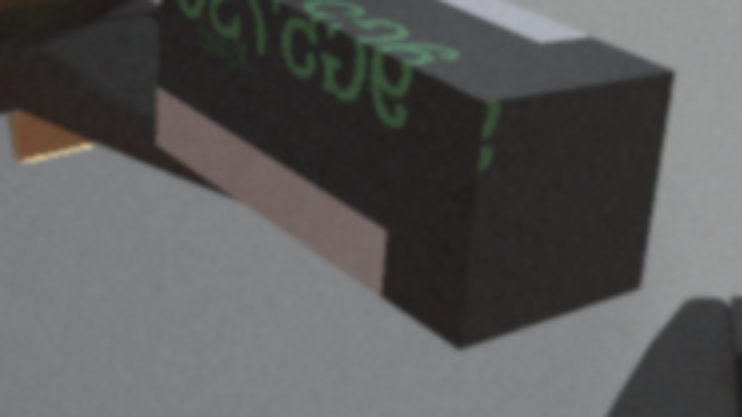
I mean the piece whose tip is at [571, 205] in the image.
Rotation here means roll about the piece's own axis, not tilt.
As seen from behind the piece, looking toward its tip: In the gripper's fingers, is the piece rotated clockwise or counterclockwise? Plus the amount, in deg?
counterclockwise, 5.6°
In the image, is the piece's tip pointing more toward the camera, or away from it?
toward
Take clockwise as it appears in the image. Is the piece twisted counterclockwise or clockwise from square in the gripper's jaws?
clockwise
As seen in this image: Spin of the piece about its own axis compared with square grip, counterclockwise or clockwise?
clockwise
